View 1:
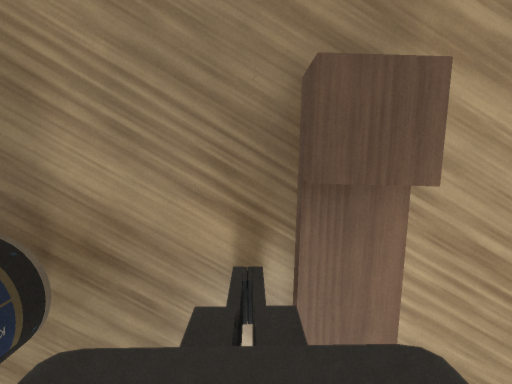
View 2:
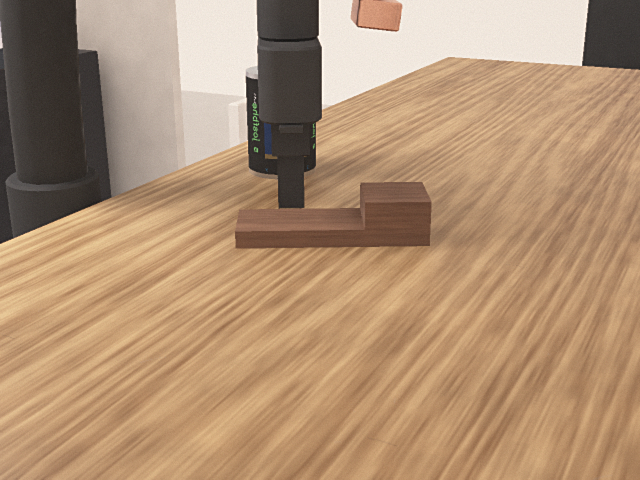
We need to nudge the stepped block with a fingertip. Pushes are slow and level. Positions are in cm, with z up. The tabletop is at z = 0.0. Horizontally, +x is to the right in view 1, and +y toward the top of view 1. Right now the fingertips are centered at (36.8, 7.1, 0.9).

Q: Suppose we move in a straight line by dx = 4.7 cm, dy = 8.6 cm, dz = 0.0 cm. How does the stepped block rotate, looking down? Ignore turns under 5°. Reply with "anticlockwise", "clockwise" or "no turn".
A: clockwise
